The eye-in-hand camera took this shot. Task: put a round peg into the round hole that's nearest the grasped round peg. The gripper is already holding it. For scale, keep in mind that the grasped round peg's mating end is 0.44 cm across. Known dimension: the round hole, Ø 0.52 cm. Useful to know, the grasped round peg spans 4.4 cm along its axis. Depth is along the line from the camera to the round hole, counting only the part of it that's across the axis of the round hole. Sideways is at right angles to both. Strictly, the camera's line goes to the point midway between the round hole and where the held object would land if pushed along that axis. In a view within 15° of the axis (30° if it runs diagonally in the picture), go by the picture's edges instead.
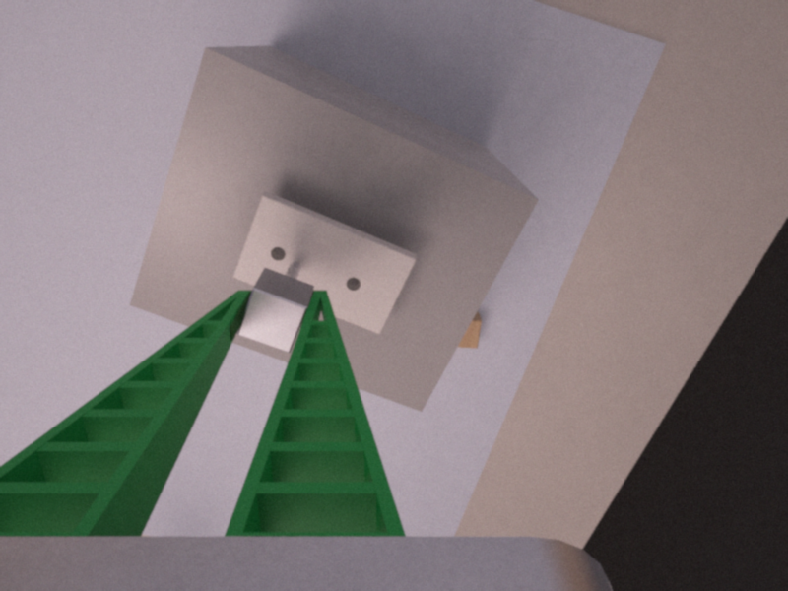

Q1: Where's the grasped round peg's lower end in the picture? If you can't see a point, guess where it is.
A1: (295, 266)

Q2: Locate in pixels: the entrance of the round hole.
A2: (278, 253)

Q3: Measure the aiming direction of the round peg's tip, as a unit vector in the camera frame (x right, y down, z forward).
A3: [0.00, -0.41, 0.91]

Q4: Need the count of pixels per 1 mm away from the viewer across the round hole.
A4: 2.6

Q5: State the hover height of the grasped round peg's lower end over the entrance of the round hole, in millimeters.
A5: 1.3 mm

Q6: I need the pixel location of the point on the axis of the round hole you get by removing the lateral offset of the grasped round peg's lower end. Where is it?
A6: (277, 255)

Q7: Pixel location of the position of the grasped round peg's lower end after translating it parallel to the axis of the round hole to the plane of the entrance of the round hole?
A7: (295, 265)

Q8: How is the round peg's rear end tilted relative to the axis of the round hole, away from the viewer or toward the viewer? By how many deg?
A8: Away, 1°

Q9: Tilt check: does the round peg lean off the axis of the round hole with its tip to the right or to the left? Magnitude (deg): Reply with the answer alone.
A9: Right, 1°

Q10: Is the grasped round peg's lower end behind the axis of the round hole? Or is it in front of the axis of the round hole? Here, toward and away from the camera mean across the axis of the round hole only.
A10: Behind

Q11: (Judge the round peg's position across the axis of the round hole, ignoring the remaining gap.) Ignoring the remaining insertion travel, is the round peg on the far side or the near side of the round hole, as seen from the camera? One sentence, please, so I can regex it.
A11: It is on the far side.

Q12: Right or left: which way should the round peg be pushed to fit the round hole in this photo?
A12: It should be pushed to the left.

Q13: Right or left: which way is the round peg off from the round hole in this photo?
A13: It's off to the right.
